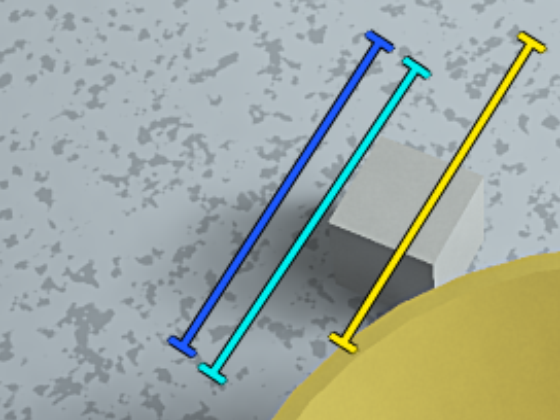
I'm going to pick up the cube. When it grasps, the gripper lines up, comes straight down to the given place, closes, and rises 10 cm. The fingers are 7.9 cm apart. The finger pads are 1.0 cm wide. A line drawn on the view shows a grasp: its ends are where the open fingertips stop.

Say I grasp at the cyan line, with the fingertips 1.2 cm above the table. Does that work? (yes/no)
no
